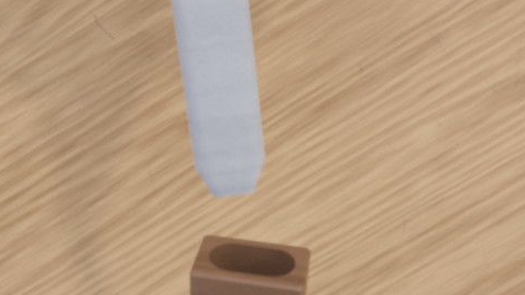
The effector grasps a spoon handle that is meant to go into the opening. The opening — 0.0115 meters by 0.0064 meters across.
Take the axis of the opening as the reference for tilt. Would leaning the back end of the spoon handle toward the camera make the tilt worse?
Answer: No
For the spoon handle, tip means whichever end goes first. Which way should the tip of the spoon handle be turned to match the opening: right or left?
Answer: Left
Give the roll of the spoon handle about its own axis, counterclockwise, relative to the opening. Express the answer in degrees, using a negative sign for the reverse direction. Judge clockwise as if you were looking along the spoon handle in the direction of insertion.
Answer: 14
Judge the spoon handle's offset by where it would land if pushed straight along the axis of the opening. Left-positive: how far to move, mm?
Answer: -3 mm
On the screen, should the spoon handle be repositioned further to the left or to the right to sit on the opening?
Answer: It should be repositioned further to the right.
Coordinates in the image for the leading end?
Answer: (233, 192)
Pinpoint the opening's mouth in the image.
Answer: (251, 259)
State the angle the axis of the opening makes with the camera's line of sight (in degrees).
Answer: 55
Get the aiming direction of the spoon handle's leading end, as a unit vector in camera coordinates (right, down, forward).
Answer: [0.12, 0.91, 0.39]
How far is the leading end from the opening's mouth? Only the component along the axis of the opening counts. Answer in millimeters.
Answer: 10 mm
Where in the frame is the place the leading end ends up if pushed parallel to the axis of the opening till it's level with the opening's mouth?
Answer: (230, 260)
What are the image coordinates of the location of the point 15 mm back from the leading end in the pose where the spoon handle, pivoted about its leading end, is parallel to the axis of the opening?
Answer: (238, 78)
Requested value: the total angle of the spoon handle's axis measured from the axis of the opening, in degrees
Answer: 15
